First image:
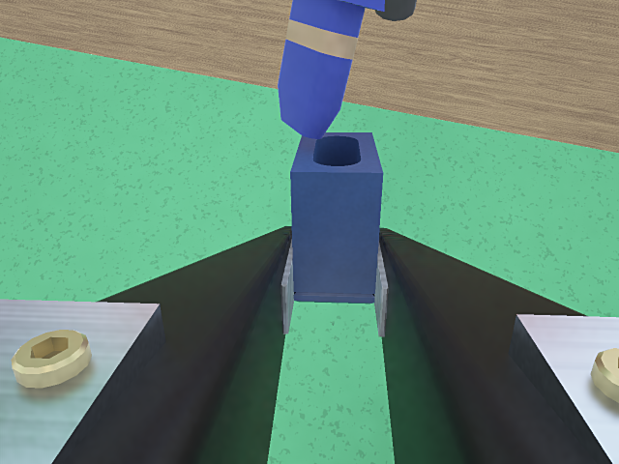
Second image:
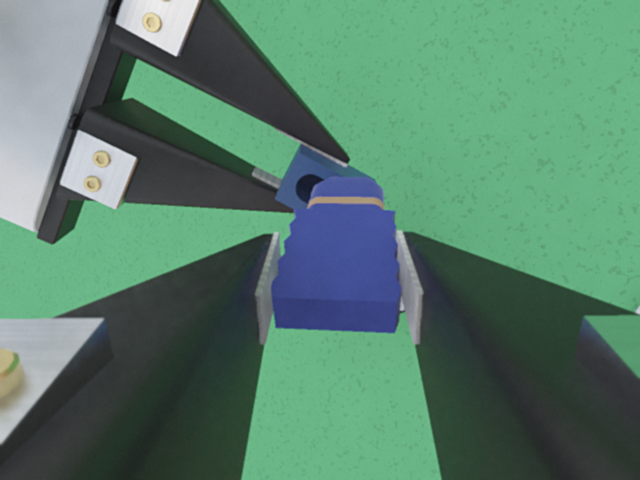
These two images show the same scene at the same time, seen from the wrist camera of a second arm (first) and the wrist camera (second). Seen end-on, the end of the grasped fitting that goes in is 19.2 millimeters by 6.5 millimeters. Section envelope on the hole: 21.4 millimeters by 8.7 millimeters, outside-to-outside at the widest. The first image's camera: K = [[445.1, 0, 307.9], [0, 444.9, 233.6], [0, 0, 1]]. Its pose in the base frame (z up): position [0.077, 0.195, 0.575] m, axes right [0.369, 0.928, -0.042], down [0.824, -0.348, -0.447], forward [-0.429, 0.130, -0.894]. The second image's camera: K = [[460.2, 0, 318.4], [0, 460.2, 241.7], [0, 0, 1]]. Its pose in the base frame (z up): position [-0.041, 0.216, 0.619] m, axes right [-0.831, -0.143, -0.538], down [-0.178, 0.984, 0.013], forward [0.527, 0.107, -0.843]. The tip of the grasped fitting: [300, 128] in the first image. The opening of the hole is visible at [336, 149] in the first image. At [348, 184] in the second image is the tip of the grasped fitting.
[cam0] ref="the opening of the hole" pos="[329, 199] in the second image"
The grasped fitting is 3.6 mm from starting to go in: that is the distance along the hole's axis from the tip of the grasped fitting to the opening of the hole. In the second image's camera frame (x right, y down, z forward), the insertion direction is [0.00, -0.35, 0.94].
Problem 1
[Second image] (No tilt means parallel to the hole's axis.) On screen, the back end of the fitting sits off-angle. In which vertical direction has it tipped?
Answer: Down
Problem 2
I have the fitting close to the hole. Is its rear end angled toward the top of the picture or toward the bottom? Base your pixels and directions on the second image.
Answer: Bottom
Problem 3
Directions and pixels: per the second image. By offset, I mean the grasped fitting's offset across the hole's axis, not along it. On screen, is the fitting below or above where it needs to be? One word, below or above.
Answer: above
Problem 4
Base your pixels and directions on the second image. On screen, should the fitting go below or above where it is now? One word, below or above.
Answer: below
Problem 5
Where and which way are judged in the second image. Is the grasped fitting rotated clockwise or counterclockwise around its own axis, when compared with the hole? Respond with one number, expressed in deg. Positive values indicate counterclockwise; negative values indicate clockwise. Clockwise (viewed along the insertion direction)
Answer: 30
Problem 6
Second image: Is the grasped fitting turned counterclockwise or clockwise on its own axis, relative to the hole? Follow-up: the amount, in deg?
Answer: Counterclockwise, 30°
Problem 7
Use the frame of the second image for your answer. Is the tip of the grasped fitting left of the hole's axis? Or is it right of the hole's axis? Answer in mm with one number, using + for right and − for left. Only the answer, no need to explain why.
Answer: 5.1
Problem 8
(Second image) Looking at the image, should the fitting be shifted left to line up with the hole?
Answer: Yes
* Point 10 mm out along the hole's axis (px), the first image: [338, 95]
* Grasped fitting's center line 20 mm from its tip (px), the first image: [324, 16]
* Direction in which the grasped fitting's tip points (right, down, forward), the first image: [-0.21, 0.87, 0.44]
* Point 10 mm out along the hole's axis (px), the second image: [330, 208]
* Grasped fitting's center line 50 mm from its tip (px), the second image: [336, 296]
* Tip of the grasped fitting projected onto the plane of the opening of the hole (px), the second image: [348, 181]
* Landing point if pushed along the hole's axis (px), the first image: [300, 146]
